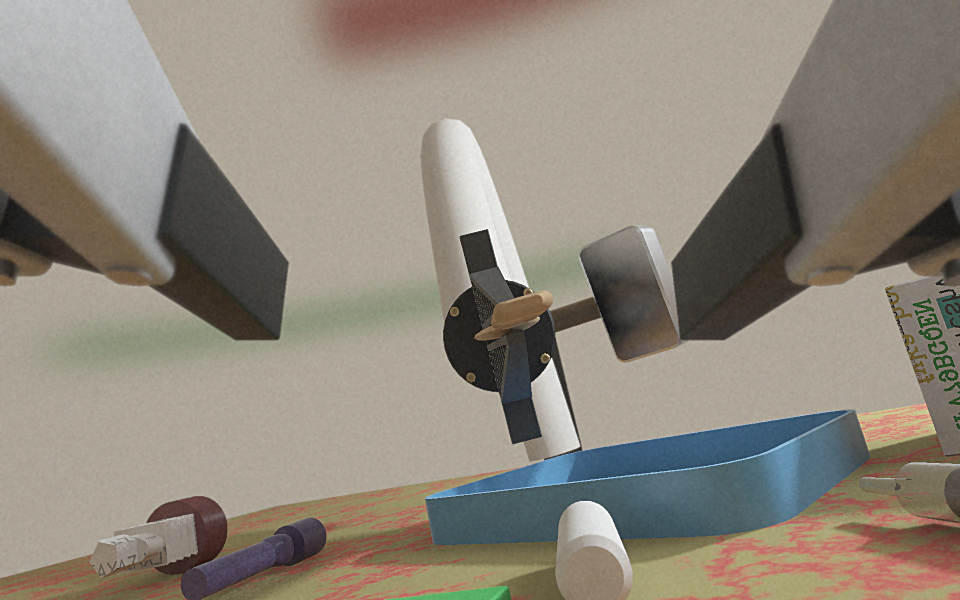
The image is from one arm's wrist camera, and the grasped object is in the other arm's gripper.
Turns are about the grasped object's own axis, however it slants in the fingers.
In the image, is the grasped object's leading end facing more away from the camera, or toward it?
Toward
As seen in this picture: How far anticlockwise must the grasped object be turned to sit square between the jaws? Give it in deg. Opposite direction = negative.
-2
